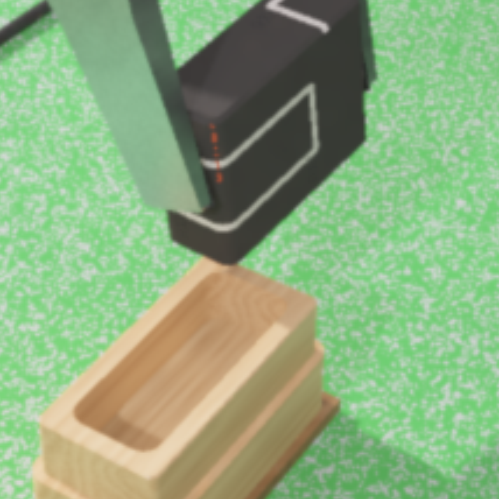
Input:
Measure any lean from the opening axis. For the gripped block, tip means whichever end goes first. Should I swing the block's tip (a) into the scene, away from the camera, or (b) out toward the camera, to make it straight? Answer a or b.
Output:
b
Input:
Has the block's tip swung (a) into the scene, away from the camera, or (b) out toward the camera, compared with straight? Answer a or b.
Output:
a
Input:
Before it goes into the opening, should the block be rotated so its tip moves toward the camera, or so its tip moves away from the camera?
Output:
It should be rotated so its tip moves toward the camera.
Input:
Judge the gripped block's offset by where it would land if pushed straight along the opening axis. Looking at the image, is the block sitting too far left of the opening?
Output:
No
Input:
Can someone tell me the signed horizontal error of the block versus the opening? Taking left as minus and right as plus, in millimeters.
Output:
+17 mm
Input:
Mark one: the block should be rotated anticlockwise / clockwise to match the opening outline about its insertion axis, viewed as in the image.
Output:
anticlockwise
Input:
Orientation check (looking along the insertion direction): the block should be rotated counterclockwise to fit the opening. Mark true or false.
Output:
True
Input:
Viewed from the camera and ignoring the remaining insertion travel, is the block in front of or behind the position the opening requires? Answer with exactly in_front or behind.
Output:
behind
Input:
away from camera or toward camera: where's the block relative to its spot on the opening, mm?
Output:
away from camera, 41 mm
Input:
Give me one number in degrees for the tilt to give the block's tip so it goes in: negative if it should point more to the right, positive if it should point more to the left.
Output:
+5.8°
